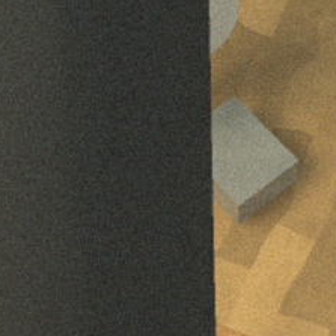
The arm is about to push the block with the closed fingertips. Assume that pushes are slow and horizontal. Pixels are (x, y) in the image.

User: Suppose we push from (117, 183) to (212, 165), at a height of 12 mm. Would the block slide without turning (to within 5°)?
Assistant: Yes
